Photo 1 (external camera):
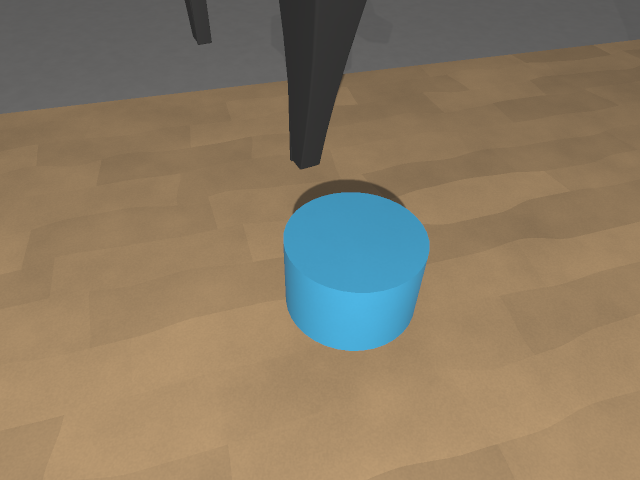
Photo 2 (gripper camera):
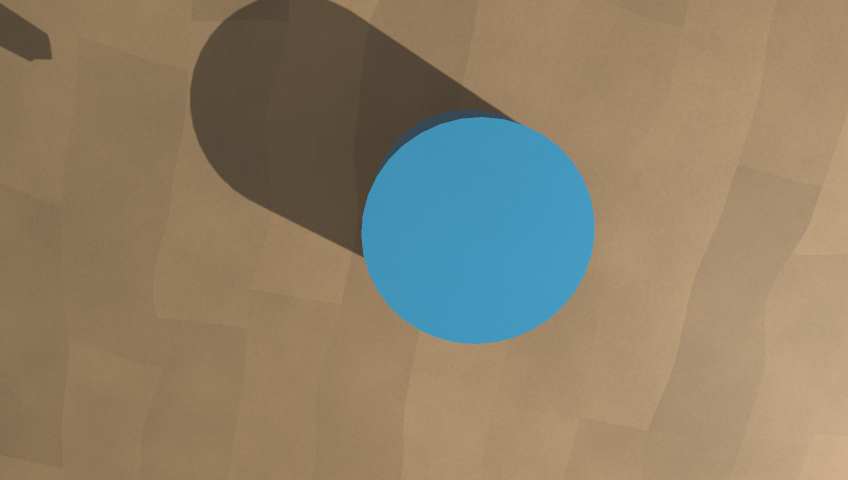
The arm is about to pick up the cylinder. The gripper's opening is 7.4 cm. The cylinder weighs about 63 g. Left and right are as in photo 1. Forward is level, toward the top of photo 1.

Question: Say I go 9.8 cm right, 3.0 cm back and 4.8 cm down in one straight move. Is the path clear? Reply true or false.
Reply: true
